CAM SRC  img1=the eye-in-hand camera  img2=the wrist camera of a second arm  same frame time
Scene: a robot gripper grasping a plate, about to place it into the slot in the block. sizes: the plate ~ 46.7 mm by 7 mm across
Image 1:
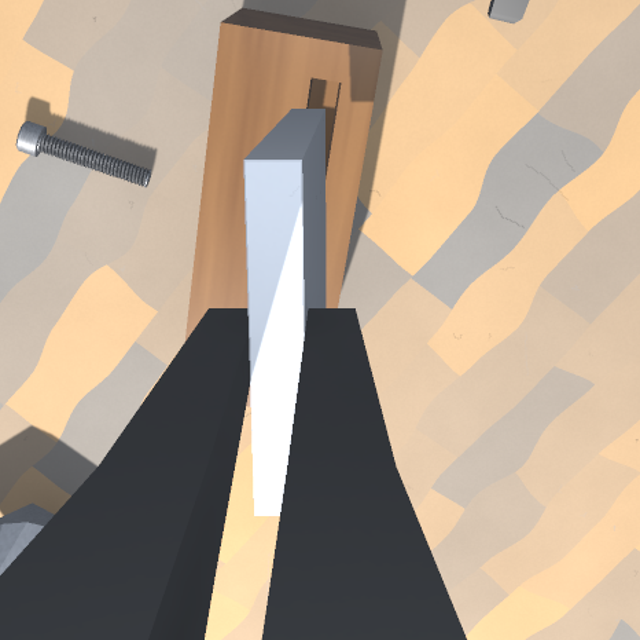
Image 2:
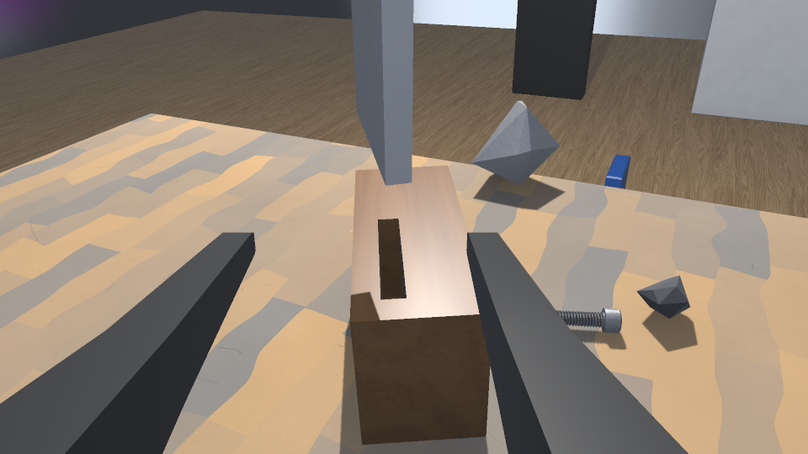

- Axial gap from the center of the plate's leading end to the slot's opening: 38 mm
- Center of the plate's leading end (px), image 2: (381, 143)
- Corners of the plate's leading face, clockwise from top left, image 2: (356, 112), (378, 110), (411, 183), (385, 186)
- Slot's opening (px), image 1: (311, 174)
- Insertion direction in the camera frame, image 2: [0.03, 0.87, 0.50]

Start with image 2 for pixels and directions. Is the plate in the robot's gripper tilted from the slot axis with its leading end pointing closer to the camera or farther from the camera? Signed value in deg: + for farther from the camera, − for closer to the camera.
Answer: 5.6

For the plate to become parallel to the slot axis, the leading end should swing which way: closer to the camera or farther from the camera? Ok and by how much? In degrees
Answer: 5.6° closer

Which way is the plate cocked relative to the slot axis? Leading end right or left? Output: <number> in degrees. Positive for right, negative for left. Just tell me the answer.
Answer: -1.5
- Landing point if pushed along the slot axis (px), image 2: (387, 253)

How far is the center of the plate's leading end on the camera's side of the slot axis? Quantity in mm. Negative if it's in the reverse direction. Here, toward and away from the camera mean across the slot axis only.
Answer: -1

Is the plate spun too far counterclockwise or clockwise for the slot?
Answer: Counterclockwise
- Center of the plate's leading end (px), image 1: (309, 220)
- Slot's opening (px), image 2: (390, 254)
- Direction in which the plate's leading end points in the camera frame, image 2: [0.00, 0.81, 0.58]
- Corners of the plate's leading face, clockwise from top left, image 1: (291, 108), (325, 108), (326, 324), (295, 324)
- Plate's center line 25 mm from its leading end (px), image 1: (303, 244)
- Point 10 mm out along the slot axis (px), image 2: (389, 227)
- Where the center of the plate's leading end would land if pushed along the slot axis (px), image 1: (315, 177)
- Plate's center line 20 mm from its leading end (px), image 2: (379, 76)
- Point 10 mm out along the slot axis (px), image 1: (310, 184)

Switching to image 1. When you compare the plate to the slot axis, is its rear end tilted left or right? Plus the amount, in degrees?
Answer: 0.5° left
